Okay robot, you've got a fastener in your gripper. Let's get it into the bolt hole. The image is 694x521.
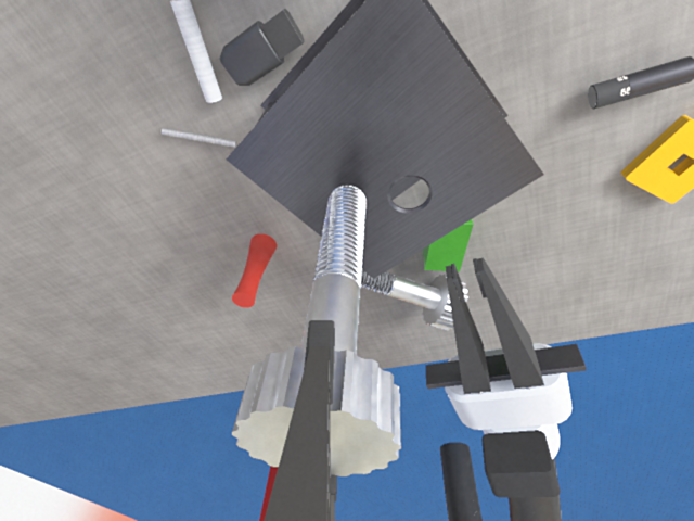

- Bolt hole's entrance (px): (409, 194)
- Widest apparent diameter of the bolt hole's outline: 39 px
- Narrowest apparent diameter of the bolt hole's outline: 33 px
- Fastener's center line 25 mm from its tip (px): (343, 229)
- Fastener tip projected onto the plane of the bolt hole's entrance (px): (348, 191)
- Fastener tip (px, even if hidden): (347, 200)
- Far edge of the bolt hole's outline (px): (408, 210)
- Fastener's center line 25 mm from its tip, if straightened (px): (343, 229)
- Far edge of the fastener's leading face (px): (348, 214)
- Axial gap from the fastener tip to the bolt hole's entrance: 8.4 mm
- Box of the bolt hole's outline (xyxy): [390, 177, 429, 210]
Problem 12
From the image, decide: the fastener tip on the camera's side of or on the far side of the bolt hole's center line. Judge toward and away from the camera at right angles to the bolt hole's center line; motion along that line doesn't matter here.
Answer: Camera's side
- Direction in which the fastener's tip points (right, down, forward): [0.07, -0.67, 0.73]
